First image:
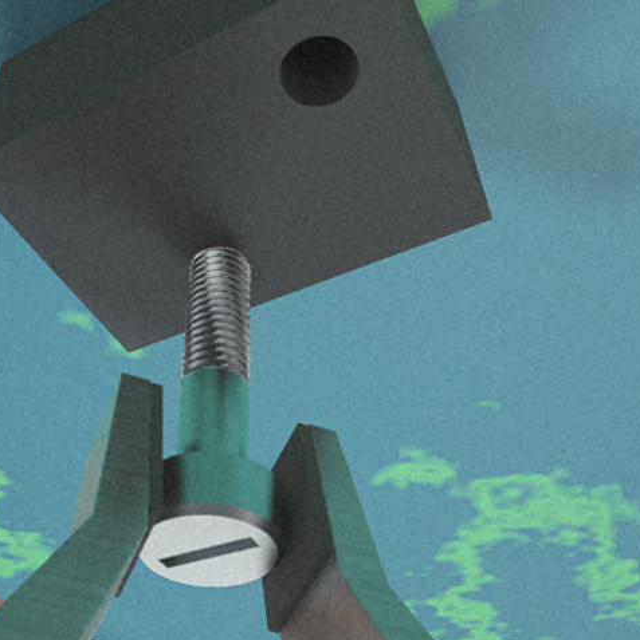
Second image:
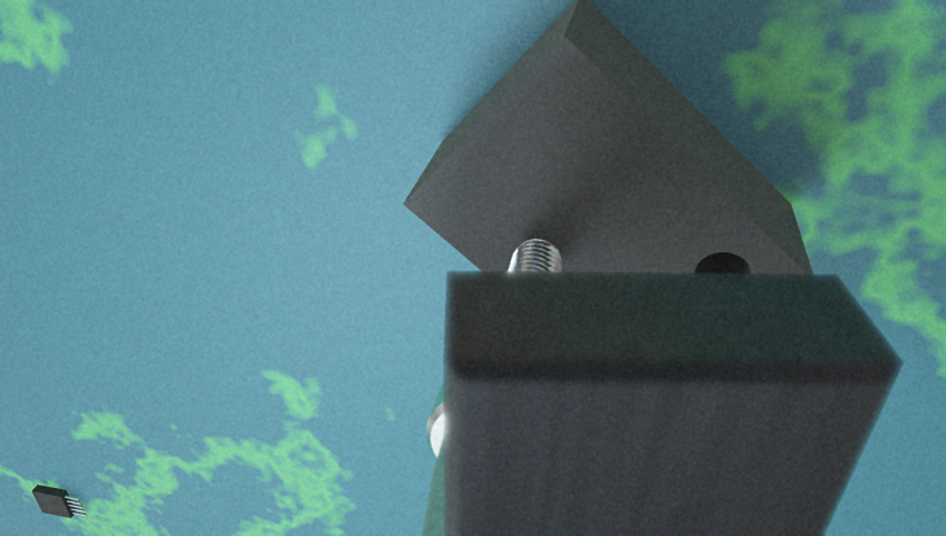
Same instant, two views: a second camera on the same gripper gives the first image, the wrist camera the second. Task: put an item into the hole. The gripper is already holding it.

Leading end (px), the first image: (220, 267)
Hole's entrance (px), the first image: (319, 72)
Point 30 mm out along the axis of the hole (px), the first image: (332, 210)
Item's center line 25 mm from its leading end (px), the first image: (215, 385)
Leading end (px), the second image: (538, 258)
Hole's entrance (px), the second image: (722, 275)
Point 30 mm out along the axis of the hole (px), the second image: (734, 376)
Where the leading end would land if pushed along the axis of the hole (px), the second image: (540, 251)
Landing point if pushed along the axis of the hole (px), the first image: (220, 255)

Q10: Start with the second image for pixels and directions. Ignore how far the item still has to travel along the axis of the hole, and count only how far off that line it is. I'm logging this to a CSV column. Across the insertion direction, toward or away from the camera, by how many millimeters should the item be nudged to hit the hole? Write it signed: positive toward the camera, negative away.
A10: -3.0

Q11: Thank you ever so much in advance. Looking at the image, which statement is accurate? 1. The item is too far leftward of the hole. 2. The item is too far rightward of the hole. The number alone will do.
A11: 1

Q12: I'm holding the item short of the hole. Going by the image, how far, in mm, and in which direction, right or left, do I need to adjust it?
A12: 35.9 mm, right

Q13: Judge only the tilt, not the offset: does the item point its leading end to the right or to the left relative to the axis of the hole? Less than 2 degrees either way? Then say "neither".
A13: neither

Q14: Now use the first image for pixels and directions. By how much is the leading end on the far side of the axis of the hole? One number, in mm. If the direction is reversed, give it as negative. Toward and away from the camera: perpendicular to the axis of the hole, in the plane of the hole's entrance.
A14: 32.8

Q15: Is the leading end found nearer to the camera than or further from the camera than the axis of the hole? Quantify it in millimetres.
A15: 32.8 mm further
